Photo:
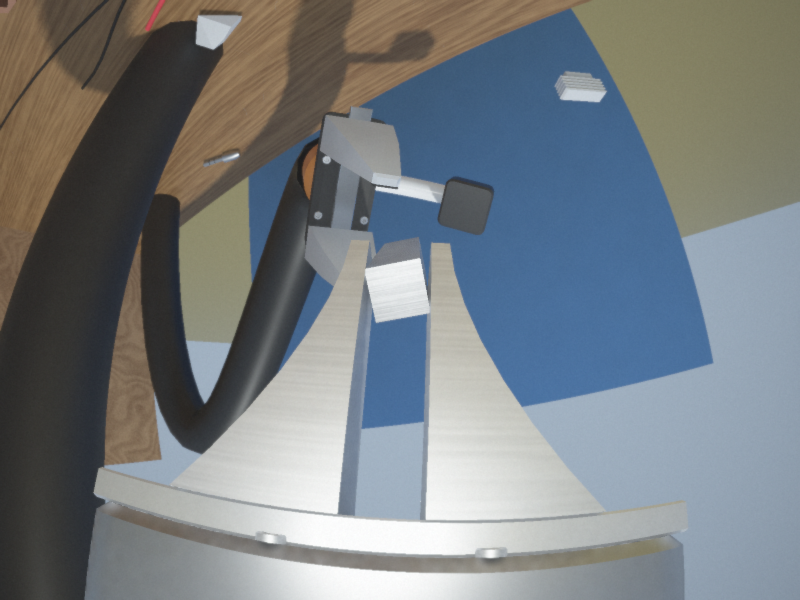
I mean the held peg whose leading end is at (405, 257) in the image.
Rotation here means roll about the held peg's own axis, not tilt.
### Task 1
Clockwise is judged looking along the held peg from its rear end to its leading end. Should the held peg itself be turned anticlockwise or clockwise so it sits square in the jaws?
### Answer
clockwise
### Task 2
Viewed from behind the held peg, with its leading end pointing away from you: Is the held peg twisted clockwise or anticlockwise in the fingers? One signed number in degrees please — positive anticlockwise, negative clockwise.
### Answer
13
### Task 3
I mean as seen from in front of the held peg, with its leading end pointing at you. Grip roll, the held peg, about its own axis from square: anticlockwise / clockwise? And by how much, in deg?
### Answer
clockwise, 13 deg
